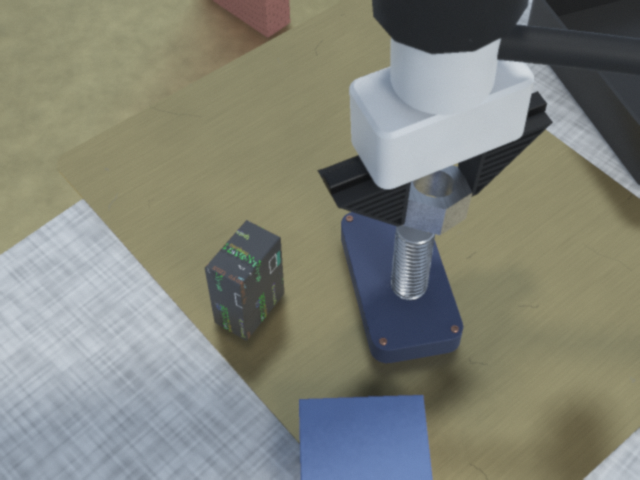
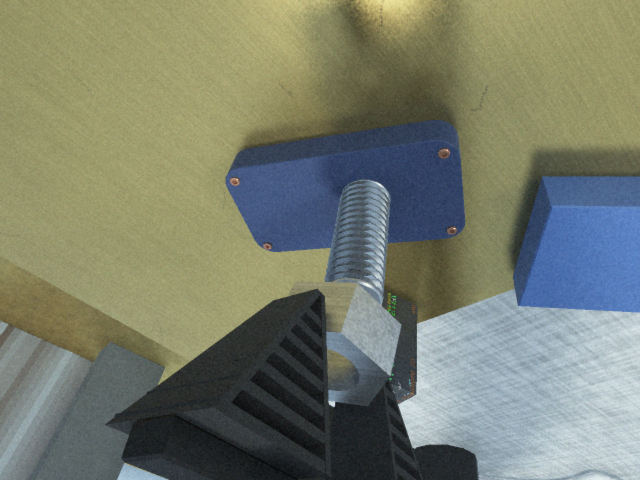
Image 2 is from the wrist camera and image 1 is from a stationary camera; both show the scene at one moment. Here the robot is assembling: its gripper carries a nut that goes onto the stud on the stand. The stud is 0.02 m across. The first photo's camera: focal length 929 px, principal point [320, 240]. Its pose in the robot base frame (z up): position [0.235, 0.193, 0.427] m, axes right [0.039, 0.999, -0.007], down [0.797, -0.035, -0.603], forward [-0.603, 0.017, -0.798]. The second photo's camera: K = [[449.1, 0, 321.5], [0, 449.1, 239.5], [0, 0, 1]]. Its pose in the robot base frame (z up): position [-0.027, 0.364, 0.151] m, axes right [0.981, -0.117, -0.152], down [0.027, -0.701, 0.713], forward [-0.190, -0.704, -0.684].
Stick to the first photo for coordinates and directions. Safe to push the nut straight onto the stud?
No. Tilt the nut's rear end 3° to the left and 9° nearer to the camera, pivoting on its leading end. Move the nut 4.9 mm to the left and 3.2 mm nearer to the camera. Then slide it straight on.
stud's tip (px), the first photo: [416, 227]
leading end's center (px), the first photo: [428, 209]
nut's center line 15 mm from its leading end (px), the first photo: [433, 186]
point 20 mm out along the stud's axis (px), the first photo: [419, 201]
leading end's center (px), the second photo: [339, 320]
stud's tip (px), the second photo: [352, 300]
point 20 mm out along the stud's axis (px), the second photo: [344, 355]
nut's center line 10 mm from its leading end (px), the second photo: [329, 347]
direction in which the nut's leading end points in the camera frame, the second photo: [0.29, -0.64, 0.71]
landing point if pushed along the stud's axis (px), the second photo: [344, 289]
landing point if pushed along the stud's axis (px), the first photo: [426, 223]
